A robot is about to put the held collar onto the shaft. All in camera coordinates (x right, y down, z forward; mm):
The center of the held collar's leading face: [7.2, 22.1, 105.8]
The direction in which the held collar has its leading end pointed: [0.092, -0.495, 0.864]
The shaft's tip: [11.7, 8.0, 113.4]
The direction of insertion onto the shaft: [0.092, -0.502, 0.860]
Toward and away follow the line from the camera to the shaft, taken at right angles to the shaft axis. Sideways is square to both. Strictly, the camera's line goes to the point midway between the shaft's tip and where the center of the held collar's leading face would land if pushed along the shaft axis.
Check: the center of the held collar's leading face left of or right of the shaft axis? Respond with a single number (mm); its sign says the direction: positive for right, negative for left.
-3

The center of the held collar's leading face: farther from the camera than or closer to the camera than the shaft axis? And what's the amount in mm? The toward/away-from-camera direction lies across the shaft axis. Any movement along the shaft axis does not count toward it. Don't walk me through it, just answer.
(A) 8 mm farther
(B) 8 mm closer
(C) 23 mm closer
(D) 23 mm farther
A

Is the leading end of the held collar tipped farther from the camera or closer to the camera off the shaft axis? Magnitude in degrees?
0 degrees
